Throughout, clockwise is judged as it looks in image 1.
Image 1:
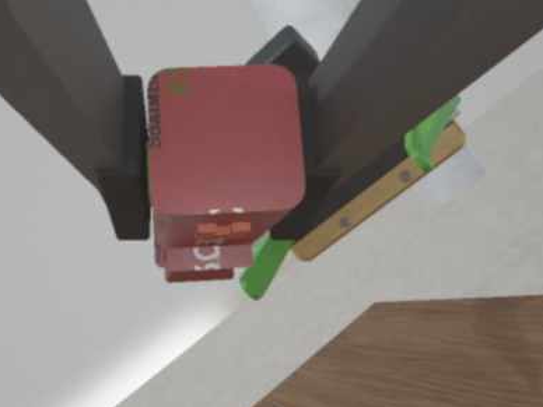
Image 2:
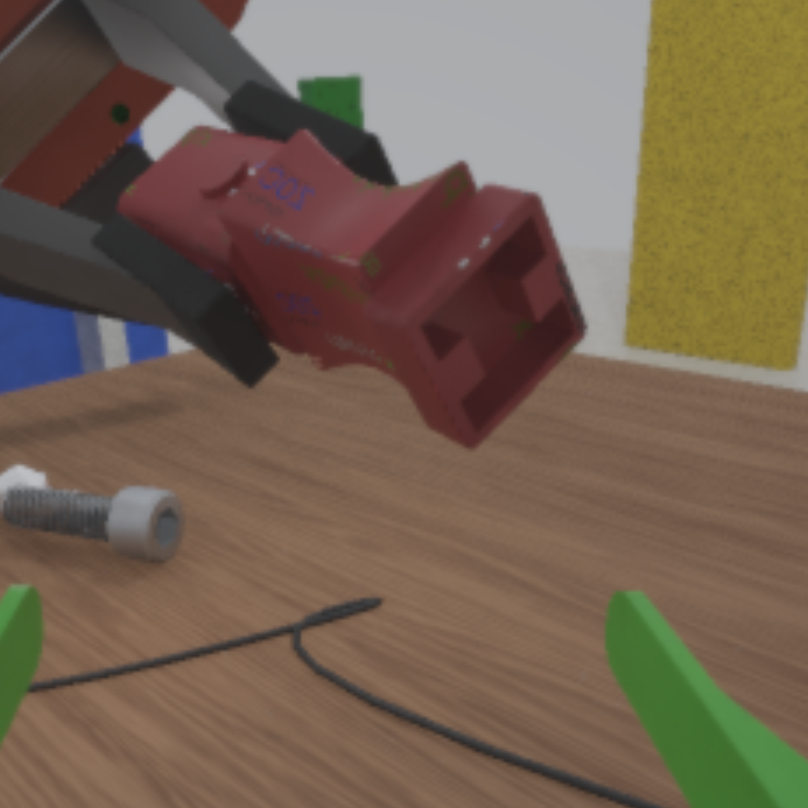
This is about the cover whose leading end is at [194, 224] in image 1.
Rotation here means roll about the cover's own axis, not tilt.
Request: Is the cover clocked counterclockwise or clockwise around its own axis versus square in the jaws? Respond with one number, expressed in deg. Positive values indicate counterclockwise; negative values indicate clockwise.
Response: 3
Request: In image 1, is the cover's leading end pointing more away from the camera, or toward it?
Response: away
